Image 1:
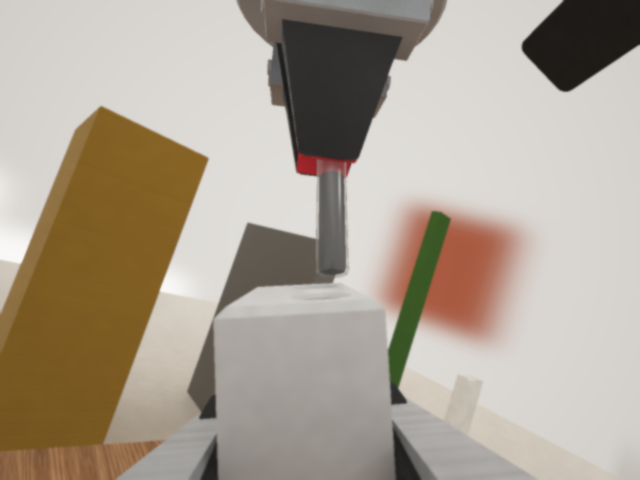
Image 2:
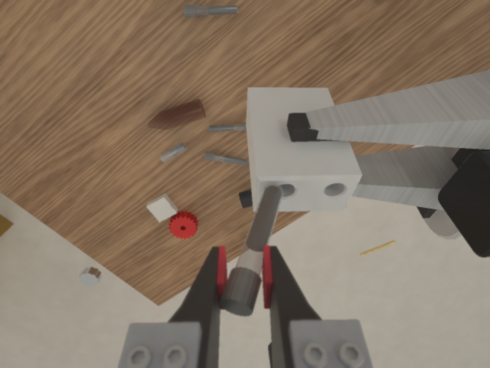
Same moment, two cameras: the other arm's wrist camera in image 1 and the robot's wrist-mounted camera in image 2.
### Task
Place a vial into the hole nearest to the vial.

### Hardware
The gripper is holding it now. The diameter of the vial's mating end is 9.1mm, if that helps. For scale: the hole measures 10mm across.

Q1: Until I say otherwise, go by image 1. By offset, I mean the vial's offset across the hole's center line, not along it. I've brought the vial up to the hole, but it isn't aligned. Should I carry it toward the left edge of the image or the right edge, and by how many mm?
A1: The left edge, 4.7 mm
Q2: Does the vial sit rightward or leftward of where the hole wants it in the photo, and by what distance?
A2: Rightward, 4.7 mm
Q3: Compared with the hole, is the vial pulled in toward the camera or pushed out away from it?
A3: Pushed out
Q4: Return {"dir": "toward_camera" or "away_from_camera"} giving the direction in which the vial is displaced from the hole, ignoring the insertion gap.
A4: {"dir": "away_from_camera"}
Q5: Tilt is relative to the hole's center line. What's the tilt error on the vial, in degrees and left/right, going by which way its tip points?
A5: 3° left
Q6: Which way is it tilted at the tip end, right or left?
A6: left
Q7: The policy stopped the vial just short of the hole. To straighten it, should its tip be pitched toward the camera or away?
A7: Its tip should be pitched away from the camera.
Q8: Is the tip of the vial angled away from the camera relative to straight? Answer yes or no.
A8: no
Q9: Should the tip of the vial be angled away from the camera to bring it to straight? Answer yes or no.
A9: yes
